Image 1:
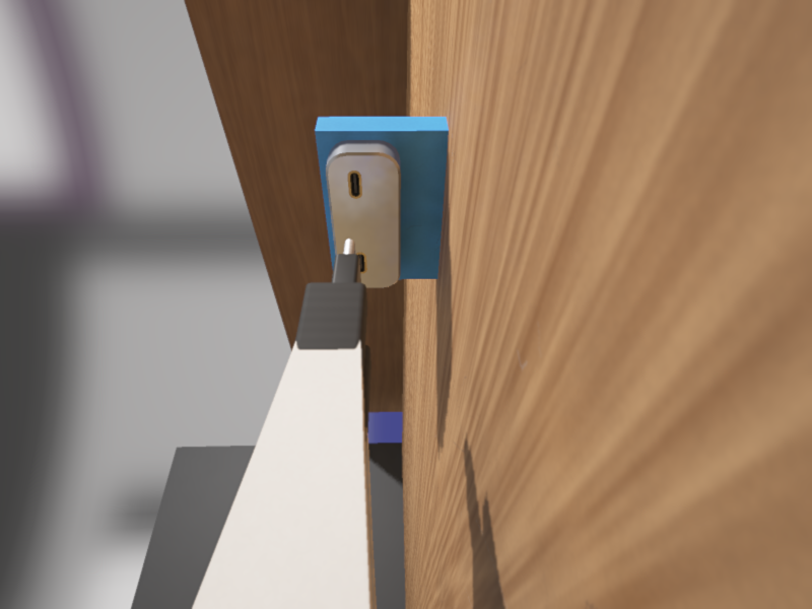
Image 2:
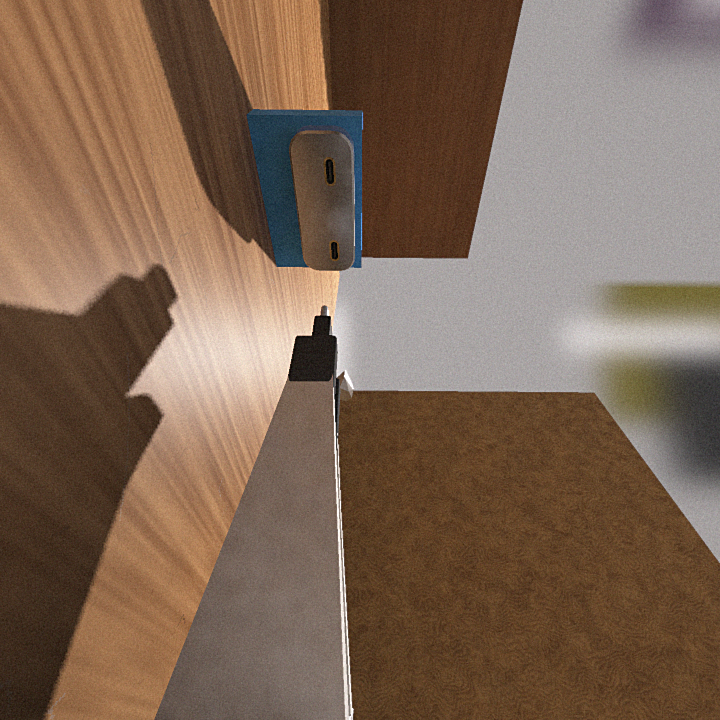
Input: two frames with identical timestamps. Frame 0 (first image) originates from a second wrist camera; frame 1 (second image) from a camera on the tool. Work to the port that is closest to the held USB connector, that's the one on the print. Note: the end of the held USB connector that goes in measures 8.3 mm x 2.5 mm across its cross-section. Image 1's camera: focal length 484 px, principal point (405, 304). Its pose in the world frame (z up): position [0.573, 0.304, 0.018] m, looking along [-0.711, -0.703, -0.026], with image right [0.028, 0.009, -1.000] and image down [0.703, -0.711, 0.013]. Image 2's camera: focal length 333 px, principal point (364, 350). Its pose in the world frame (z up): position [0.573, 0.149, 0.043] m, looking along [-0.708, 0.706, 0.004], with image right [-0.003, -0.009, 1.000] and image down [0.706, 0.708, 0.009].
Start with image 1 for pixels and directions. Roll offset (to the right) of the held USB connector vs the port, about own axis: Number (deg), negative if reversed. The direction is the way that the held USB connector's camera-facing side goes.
0.0
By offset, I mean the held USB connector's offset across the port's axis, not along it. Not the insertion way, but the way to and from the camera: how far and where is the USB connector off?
4 mm too close to the camera
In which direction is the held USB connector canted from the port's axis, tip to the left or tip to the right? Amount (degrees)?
Right, 0.9 degrees
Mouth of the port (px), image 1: (355, 184)
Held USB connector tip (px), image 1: (350, 251)
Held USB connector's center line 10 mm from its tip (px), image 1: (348, 277)
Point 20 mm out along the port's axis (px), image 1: (351, 221)
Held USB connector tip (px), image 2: (325, 313)
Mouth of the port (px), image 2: (334, 250)
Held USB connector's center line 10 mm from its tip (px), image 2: (323, 331)
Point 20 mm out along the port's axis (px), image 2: (331, 275)
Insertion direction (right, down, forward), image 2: [0.00, -0.71, 0.71]
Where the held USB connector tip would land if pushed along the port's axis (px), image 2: (332, 259)
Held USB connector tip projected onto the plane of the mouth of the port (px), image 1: (357, 173)
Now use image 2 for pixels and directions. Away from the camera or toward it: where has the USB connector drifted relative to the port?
Away from it
